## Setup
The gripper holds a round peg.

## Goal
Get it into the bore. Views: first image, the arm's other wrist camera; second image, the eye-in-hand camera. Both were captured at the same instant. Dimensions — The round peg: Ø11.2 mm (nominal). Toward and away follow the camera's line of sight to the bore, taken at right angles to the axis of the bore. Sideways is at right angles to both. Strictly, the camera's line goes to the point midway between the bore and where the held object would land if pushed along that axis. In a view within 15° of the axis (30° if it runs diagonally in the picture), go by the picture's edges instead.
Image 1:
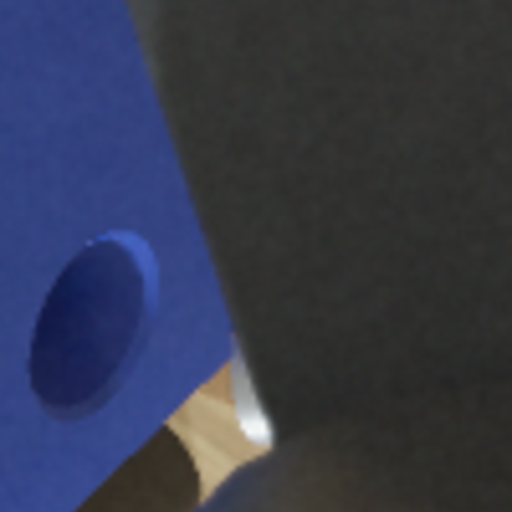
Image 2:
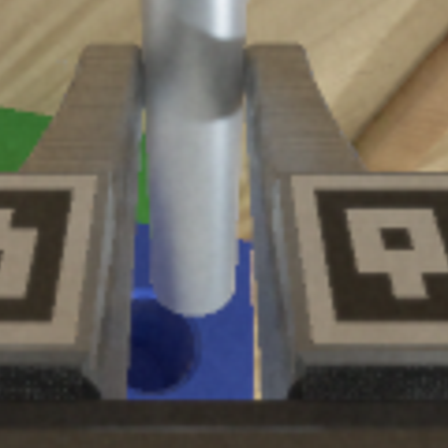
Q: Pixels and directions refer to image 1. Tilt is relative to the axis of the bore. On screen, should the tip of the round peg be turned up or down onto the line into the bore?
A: up
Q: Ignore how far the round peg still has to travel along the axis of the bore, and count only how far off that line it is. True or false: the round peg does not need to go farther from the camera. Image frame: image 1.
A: True
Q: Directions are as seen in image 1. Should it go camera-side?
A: Yes.
